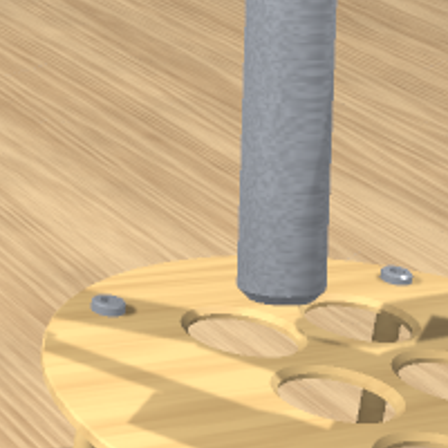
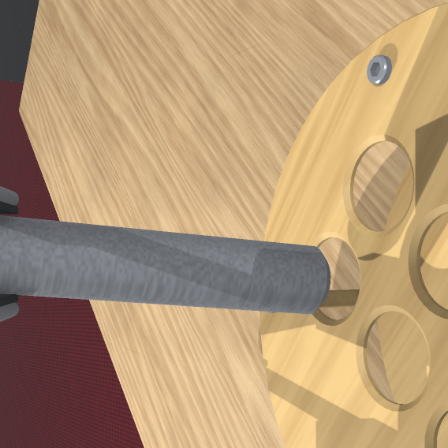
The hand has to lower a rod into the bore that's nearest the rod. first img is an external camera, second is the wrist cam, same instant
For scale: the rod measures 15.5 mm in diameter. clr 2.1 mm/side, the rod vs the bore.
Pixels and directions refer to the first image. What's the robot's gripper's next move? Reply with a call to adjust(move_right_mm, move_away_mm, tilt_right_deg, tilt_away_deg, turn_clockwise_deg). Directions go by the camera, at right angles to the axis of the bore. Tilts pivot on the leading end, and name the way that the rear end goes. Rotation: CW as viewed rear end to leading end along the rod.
adjust(-5.4, 1.3, 7, -7, 0)
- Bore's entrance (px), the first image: [244, 330]
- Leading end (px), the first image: [280, 298]
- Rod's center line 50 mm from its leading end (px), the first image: [290, 10]
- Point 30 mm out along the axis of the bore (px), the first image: [271, 168]
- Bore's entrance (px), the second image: [329, 278]
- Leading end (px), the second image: [317, 280]
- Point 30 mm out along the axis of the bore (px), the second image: [219, 281]
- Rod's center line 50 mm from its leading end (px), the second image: [101, 262]
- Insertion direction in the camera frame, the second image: [0.90, 0.00, 0.44]
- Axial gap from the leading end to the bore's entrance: 7.6 mm
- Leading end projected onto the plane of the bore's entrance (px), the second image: [344, 280]
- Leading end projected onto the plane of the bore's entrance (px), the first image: [274, 338]
